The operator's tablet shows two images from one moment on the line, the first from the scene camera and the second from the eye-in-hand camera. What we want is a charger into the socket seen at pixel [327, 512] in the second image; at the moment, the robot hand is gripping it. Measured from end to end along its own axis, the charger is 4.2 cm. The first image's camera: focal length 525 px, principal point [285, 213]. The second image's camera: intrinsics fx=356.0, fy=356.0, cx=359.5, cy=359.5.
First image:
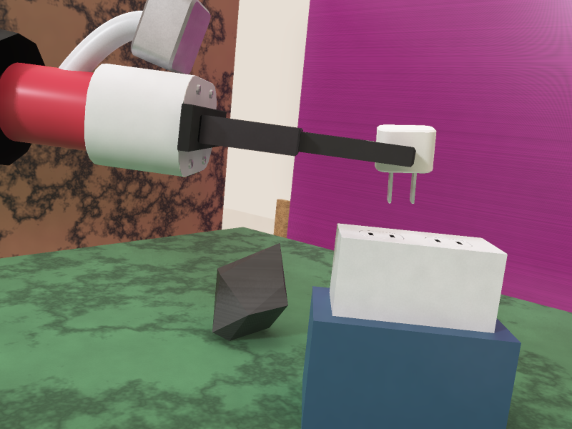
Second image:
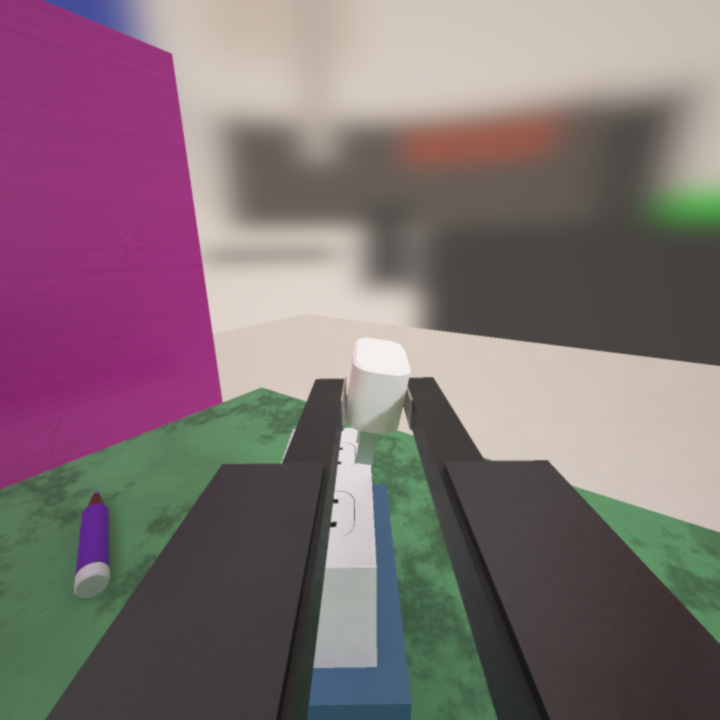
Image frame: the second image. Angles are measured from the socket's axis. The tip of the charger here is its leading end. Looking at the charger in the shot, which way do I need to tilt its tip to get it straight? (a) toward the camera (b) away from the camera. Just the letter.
a

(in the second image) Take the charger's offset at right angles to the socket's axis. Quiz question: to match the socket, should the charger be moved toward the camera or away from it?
Toward it

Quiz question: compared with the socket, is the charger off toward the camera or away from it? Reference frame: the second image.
Away from it

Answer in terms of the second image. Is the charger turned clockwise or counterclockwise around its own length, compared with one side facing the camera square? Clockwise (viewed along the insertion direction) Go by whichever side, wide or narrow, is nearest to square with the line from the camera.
counterclockwise

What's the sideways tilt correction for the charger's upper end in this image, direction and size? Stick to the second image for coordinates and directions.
Left, 8.8°

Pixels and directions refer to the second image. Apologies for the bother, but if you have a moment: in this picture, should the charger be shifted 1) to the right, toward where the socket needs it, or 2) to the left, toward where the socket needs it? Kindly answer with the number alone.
2
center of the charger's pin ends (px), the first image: [400, 202]
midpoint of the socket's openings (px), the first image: [381, 235]
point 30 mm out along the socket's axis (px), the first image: [387, 185]
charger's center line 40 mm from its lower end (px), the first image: [406, 131]
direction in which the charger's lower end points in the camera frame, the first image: [-0.01, 0.95, 0.31]
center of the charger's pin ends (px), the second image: [363, 453]
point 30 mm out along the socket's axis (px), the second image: [324, 444]
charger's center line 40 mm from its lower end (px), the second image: [380, 358]
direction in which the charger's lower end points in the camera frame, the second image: [-0.14, 0.92, 0.37]
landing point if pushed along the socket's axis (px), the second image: [364, 501]
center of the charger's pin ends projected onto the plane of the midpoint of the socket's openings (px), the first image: [395, 241]

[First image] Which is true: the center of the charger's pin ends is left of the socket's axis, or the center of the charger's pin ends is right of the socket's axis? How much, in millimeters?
right, 8.3 mm
